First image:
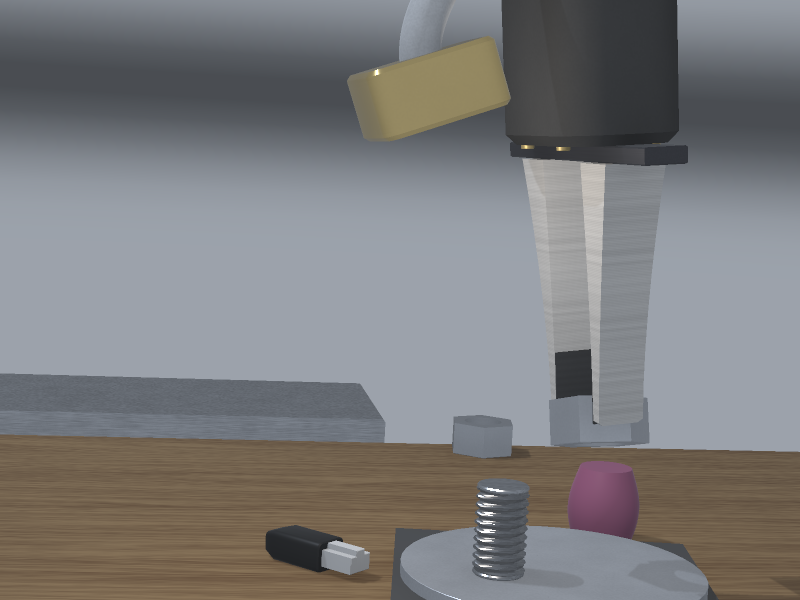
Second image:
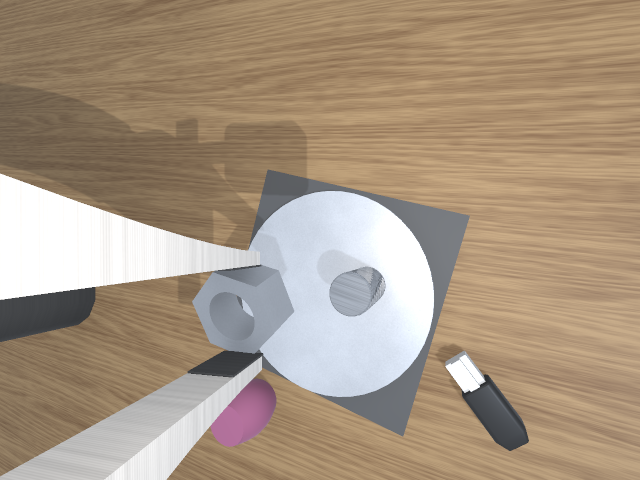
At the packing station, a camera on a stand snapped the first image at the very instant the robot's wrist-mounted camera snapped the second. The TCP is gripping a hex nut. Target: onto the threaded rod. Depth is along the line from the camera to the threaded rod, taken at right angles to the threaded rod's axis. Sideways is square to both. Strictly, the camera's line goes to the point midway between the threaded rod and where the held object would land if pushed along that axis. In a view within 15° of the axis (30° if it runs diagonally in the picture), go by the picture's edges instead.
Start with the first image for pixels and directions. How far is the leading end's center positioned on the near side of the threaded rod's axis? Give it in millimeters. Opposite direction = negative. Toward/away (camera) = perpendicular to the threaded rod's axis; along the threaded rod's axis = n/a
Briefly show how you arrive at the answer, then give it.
The first image: leading end at [600, 444], threaded rod at [503, 484]
The second image: leading end at [256, 297], threaded rod at [349, 294]
Let g be the gap along the axis, d the offset away from the first image's camera, and s the offset to the right in the first image
s ≈ 34.5 mm
In the first image it looks 17.3 mm out along the axis: 0.97 g + 0.23 d - 0.01 s = 17.3
In the second image it looks 36.1 mm out along the axis: 0.33 g + 0.74 d + 0.59 s = 36.1
Solving: g = 14.7 mm, d = 14.7 mm
Final answer: -14.7

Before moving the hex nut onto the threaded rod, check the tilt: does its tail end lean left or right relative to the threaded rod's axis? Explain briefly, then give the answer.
Leading end at [600, 444]
10 mm back along its center line: [599, 417]
If it were straight, that would be at [602, 418]
The difference has a component of 2.8 px left
At about 2.7 px/mm, that's 2.8 / 2.7 = 1.0 mm
Its tail end leans asin(1.0 / 10) = 6° that way, so its leading end points right
Final answer: Left

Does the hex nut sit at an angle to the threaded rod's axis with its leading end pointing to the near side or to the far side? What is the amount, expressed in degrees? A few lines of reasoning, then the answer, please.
Leading end at [600, 444]
10 mm back along its center line: [599, 417]
If it were straight, that would be at [602, 418]
The difference has a component of 1.3 px to the far side
At about 0.5 px/mm, that's 1.3 / 0.5 = 2.6 mm
Its tail end leans asin(2.6 / 10) = 15° that way, so its leading end points to the near side
Final answer: Near side, 15°
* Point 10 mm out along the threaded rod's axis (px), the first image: [505, 457]
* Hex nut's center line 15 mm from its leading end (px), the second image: [234, 314]
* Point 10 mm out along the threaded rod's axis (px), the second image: [342, 298]
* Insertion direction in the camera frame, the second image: [0.34, 0.01, 0.94]
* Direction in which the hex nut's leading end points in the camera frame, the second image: [0.33, -0.27, 0.91]
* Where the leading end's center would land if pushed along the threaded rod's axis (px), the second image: [273, 292]
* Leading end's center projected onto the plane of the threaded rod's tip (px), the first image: [597, 482]
